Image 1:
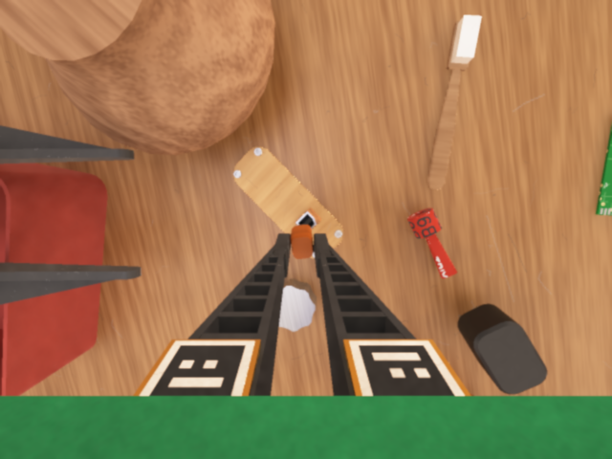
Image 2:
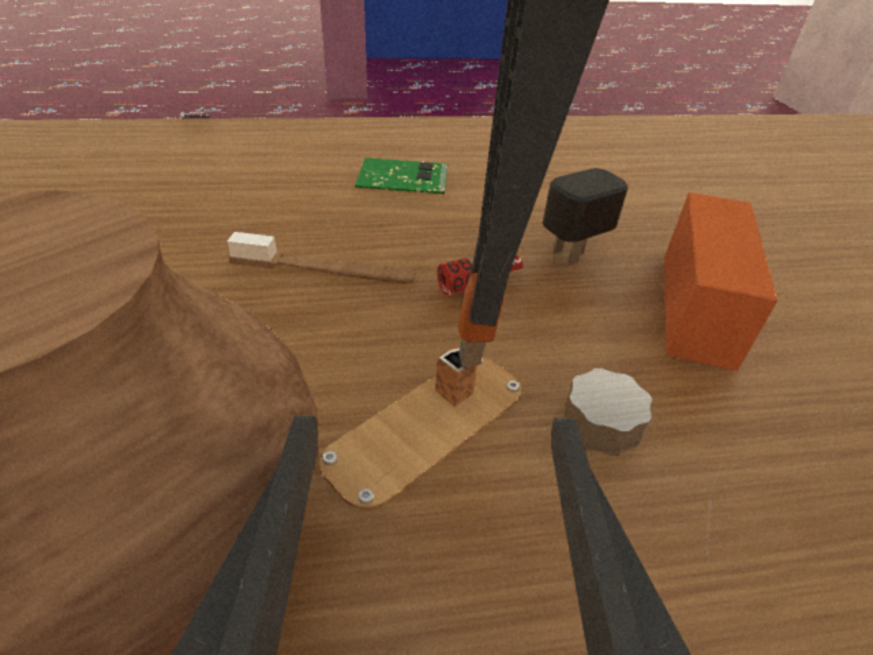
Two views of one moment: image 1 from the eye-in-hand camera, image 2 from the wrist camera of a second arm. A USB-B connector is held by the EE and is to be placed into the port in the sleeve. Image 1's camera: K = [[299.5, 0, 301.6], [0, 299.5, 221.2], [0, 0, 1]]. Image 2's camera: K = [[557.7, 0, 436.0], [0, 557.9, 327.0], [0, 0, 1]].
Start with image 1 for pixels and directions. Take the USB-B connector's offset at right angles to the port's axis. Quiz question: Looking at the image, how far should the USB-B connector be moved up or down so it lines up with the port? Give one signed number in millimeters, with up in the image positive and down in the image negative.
+4.3 mm

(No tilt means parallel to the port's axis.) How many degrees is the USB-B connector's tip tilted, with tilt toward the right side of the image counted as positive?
-8°

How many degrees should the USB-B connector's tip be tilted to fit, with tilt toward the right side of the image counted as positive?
8°

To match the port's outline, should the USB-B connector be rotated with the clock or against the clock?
against

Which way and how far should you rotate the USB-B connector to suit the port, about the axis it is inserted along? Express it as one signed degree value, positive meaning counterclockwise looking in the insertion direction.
+38°

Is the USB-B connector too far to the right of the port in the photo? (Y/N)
N

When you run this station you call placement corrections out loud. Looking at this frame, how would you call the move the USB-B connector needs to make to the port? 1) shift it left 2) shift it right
2

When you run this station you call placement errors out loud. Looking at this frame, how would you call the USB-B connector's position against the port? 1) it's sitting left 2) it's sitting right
1

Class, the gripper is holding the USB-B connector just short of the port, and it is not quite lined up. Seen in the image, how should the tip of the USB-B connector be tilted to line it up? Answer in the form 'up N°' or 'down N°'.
down 6°
